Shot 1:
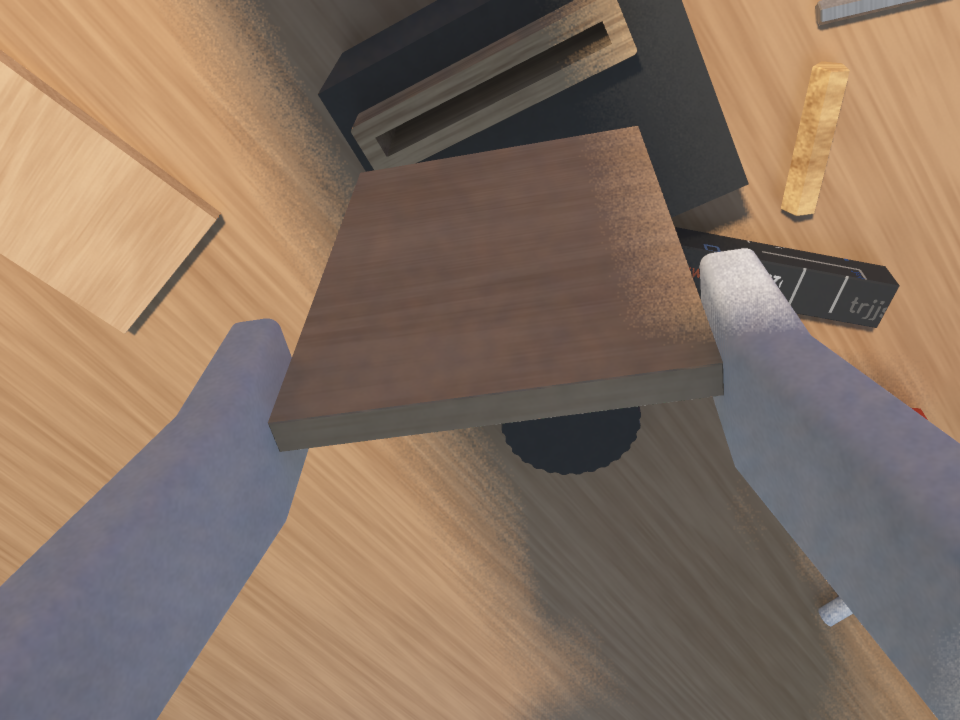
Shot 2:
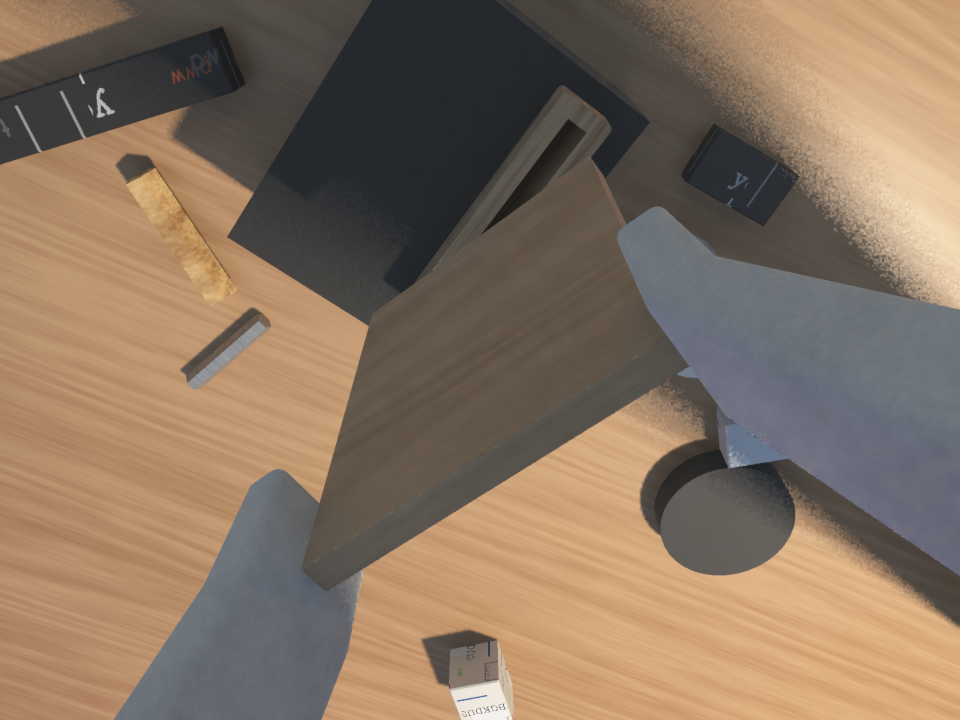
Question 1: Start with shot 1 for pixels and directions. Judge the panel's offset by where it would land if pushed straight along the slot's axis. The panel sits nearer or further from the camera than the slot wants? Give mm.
Further, 6 mm.
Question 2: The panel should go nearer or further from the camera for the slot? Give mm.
Nearer, 6 mm.
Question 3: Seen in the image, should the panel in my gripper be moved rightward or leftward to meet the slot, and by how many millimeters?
Leftward, 3 mm
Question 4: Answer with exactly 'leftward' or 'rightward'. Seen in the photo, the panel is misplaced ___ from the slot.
rightward
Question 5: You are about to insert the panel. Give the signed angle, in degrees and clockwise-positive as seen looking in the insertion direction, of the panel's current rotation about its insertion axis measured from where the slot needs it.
+17°
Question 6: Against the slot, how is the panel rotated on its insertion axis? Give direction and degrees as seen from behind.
Clockwise 17°
